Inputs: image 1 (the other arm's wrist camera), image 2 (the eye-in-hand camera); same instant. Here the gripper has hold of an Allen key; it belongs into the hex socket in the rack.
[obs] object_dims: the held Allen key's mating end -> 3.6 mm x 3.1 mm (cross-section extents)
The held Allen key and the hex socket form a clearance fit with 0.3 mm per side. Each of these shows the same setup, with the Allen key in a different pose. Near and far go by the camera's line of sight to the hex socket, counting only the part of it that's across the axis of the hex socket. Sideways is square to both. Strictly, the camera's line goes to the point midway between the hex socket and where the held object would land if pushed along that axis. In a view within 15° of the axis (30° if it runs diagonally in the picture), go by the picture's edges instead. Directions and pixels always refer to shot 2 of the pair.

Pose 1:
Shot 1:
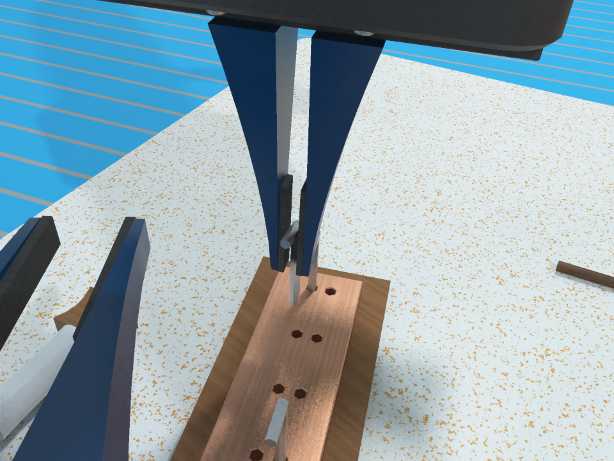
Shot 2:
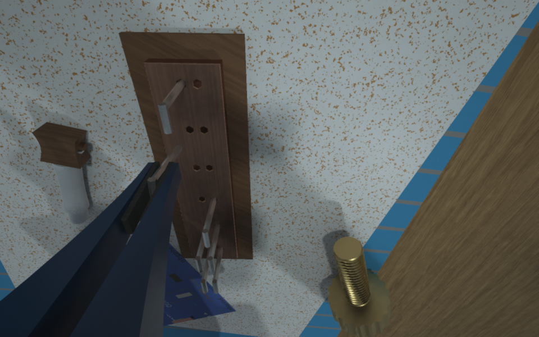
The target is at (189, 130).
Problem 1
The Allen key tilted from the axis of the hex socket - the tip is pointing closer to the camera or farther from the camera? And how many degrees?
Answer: Farther, 4.5°

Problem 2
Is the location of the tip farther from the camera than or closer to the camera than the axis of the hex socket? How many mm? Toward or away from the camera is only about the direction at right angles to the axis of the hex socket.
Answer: Farther, 1 mm

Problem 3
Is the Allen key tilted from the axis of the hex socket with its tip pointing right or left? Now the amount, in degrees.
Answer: Right, 5.4°

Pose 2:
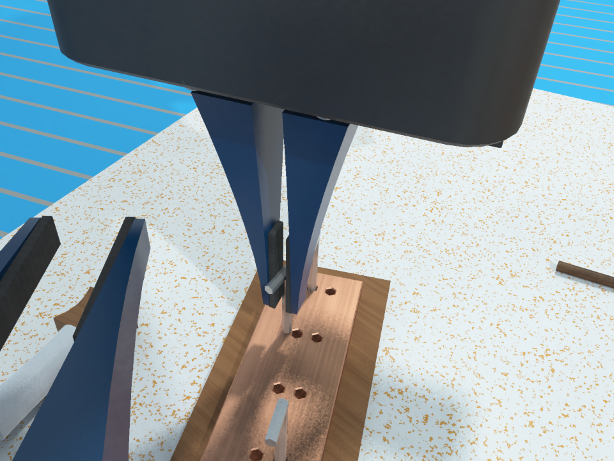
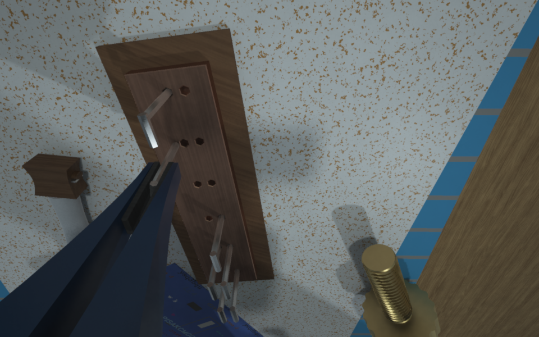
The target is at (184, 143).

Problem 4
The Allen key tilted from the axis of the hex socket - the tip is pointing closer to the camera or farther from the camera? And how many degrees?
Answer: Closer, 2.0°

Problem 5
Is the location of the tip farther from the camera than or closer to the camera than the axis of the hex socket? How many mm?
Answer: Farther, 2 mm

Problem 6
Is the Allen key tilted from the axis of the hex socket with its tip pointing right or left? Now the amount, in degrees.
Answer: Left, 1.3°

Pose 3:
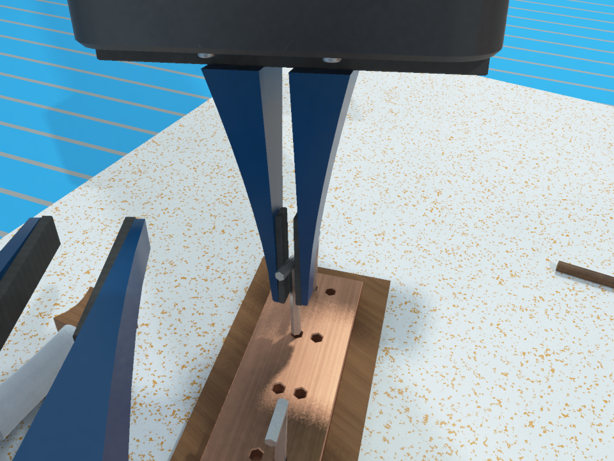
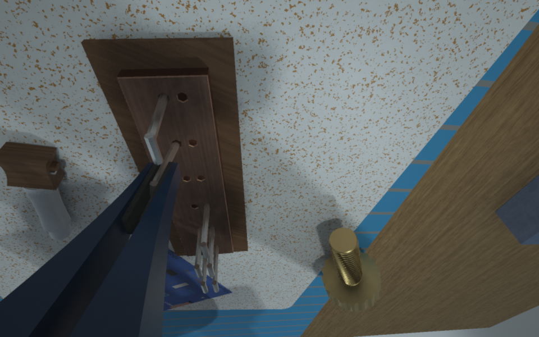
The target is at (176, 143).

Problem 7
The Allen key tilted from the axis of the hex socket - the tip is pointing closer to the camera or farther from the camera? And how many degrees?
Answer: Farther, 6.6°

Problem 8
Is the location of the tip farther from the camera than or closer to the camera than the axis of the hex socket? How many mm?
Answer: 0 mm

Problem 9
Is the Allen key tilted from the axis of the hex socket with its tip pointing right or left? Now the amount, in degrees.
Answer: Right, 8.3°

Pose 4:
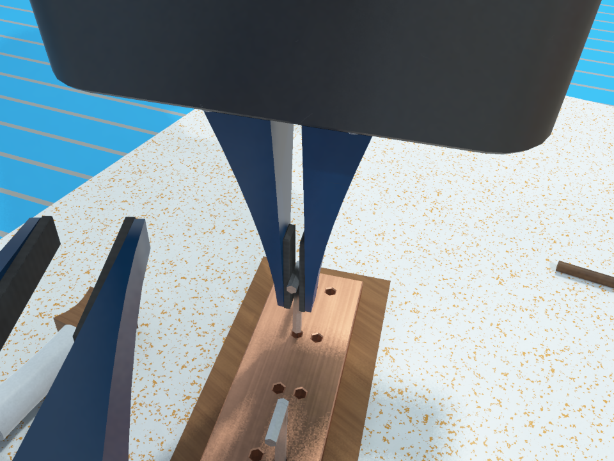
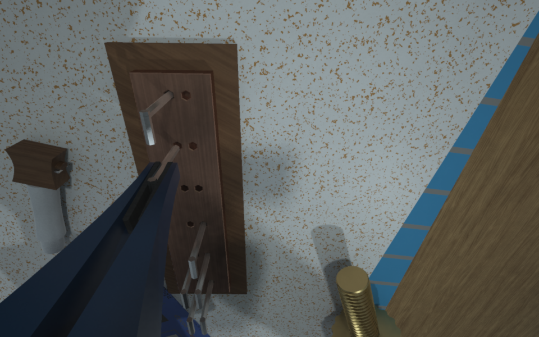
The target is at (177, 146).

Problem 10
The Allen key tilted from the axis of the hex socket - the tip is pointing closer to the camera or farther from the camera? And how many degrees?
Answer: Closer, 0.2°

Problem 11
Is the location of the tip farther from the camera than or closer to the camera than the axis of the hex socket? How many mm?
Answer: 0 mm

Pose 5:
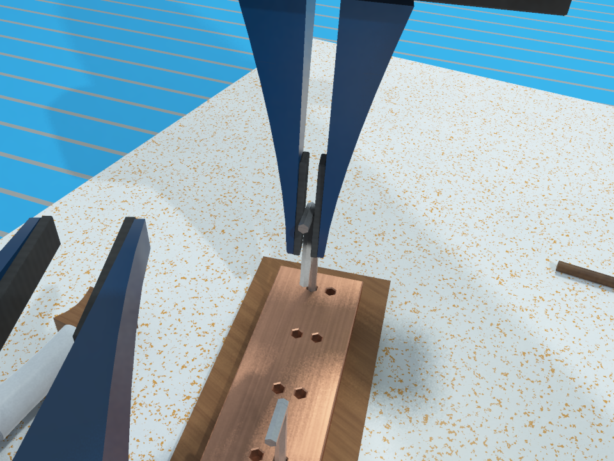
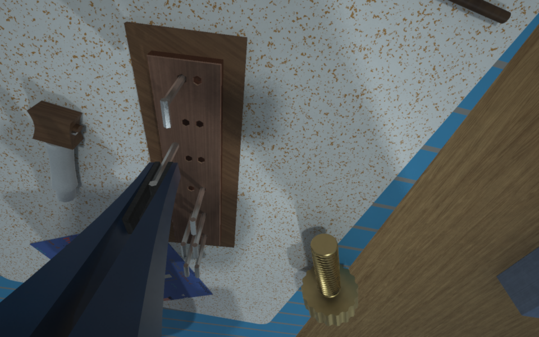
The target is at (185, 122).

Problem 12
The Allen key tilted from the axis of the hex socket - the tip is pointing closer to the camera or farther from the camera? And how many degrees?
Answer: Farther, 3.0°

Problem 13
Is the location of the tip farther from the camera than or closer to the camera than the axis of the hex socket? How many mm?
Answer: Closer, 2 mm
